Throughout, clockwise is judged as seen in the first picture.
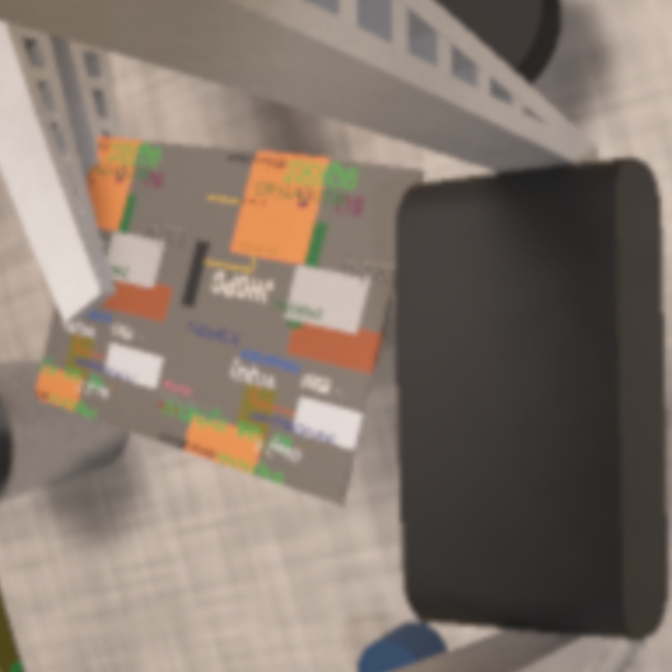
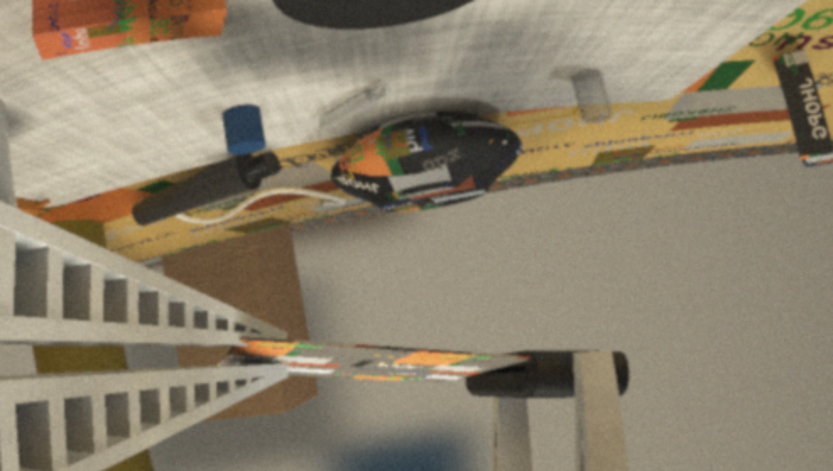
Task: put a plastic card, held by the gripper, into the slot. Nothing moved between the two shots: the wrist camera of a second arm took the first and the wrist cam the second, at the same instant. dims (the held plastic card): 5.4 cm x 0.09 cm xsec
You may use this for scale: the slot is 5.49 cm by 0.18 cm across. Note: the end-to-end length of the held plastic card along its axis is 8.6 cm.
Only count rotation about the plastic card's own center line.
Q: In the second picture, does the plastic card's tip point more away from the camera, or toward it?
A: away
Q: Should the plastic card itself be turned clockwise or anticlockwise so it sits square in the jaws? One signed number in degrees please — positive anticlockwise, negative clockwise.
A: 10
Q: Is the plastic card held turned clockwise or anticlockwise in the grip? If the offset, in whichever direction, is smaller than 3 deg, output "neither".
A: clockwise
